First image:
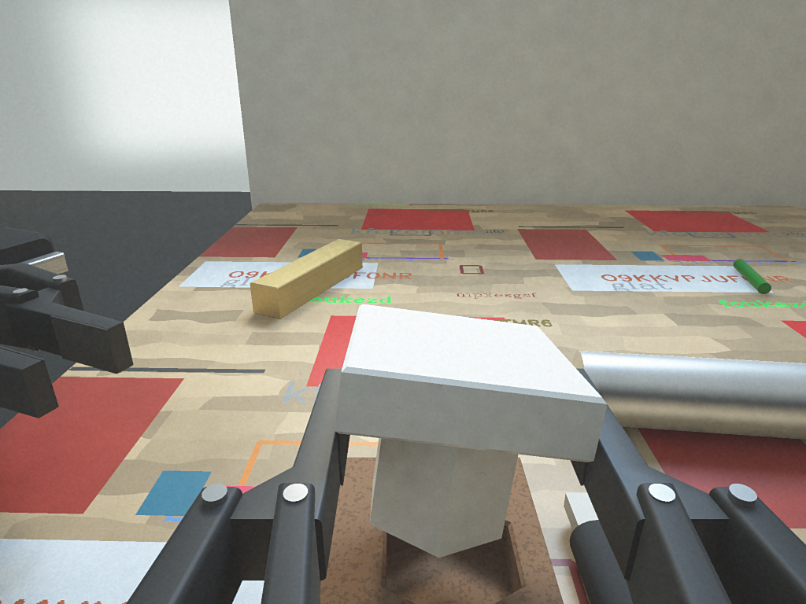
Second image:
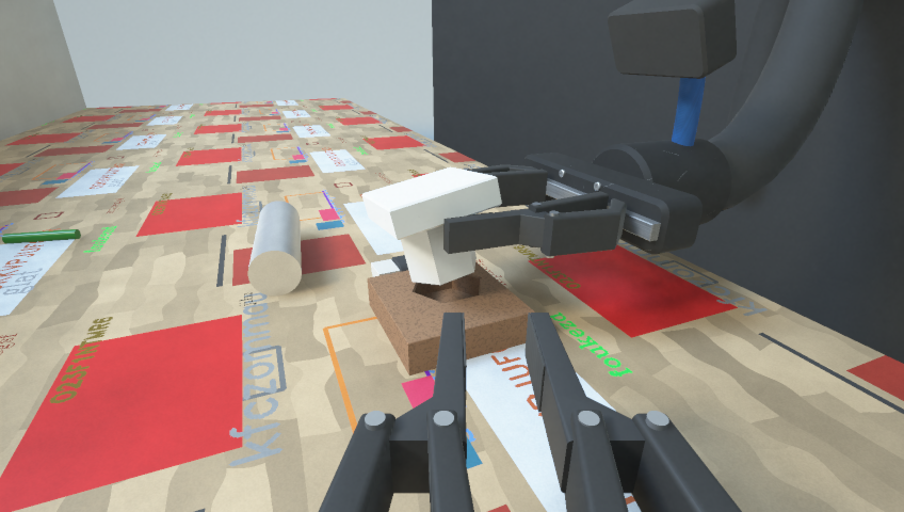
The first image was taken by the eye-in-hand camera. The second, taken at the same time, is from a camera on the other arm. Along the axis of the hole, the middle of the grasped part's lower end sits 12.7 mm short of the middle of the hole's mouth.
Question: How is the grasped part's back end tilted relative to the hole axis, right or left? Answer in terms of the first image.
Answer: right
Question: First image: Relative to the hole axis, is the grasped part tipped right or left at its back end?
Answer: right
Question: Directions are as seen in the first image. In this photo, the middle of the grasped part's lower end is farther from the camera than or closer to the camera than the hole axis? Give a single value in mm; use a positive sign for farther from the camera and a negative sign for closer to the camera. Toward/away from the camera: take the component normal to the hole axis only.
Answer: 3.5
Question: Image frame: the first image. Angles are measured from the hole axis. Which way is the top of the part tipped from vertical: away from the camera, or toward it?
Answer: away
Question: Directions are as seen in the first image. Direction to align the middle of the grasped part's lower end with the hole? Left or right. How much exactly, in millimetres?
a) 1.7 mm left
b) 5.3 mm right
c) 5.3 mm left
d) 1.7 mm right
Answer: b
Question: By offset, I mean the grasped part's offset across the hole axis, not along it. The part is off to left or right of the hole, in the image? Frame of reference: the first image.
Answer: Left
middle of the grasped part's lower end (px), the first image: (433, 508)
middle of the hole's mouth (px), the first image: (450, 552)
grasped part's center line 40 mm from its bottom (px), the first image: (455, 375)
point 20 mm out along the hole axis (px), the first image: (452, 498)
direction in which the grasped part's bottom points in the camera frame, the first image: [-0.13, 0.96, 0.23]
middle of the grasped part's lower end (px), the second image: (445, 269)
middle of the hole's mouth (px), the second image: (448, 284)
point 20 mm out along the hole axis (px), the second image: (447, 253)
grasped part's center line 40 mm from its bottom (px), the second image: (428, 202)
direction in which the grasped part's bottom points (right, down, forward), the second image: [0.21, 0.91, 0.35]
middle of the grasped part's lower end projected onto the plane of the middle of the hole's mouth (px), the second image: (445, 289)
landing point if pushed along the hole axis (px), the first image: (432, 541)
